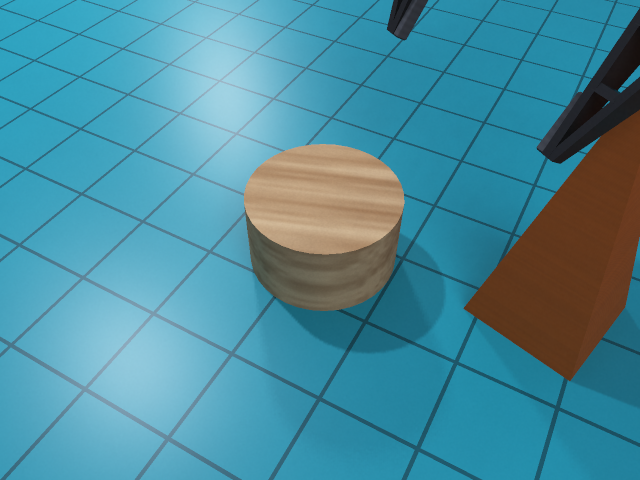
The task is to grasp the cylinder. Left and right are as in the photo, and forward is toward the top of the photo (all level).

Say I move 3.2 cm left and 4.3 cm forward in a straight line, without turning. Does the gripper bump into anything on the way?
No.
